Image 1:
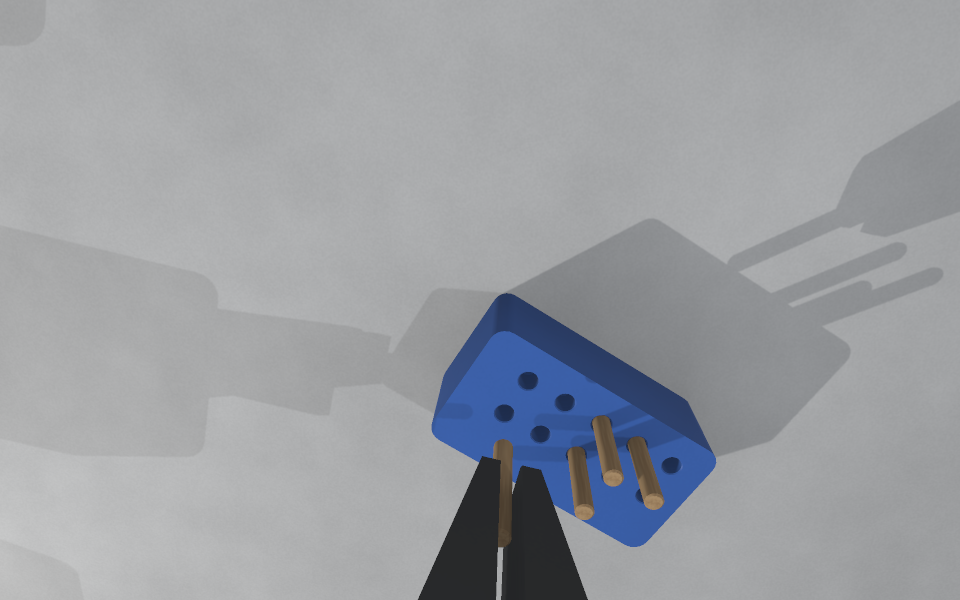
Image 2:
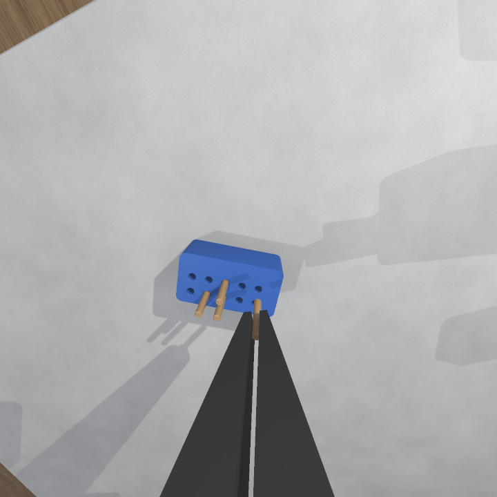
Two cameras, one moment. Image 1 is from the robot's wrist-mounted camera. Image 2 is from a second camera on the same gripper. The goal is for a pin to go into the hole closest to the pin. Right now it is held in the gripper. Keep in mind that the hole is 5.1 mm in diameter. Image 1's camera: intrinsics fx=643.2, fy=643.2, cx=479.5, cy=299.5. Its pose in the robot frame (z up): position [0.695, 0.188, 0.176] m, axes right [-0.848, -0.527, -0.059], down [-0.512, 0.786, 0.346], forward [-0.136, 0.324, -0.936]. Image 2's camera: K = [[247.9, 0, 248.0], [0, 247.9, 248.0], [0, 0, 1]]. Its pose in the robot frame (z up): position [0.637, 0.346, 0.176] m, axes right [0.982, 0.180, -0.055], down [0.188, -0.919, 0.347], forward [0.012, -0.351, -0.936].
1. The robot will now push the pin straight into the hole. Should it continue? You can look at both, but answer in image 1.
Yes. It's lined up and straight, so slide it straight in.

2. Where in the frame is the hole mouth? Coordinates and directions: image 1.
[504, 413]

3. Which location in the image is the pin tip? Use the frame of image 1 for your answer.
[503, 446]

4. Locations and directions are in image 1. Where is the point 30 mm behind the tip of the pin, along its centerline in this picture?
[499, 532]

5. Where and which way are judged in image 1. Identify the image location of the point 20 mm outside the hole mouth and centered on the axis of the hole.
[502, 457]

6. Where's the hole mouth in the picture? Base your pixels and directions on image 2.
[258, 289]

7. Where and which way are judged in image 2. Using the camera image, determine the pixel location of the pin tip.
[257, 301]

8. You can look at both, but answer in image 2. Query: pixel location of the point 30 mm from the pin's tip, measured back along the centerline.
[256, 334]

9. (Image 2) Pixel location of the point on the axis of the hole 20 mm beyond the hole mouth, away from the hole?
[257, 306]

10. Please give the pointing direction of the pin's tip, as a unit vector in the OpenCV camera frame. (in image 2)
[0.06, -0.35, 0.94]

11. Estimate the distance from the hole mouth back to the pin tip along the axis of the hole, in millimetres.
15 mm

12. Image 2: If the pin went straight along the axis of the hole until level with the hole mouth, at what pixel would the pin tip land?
[258, 289]

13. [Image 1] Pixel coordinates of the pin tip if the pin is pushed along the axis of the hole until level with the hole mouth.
[504, 413]
